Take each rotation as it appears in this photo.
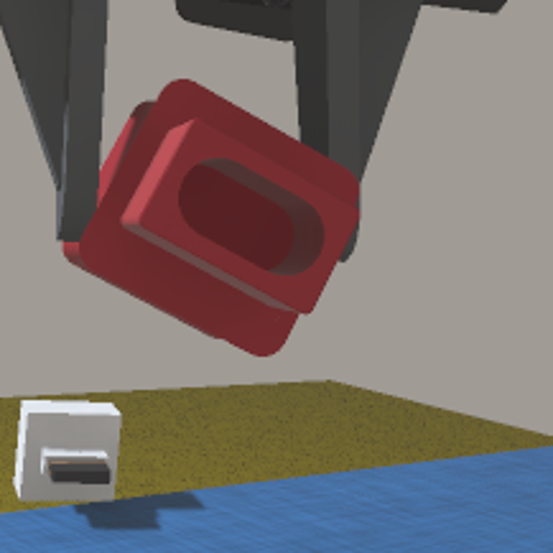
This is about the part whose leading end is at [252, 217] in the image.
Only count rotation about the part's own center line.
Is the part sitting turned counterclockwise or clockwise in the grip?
Clockwise
